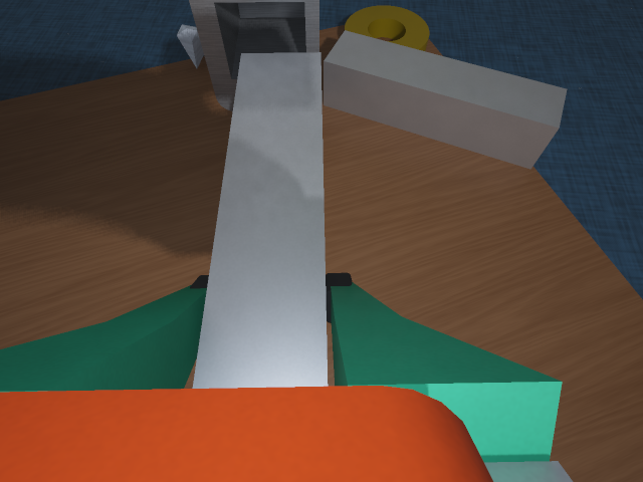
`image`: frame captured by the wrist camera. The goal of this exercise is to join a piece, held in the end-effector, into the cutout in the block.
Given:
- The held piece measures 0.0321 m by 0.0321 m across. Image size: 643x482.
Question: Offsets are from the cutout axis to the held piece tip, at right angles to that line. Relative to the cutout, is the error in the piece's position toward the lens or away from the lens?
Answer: Away from the lens
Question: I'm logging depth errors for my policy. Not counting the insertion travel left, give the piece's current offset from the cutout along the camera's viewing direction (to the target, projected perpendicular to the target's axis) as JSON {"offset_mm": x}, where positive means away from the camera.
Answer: {"offset_mm": 6}
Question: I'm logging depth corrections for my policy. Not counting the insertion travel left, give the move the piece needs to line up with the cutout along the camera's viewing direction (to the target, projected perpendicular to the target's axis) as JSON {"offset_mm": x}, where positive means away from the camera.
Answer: {"offset_mm": -6}
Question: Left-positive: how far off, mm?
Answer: -10 mm
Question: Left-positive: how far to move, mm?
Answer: 10 mm
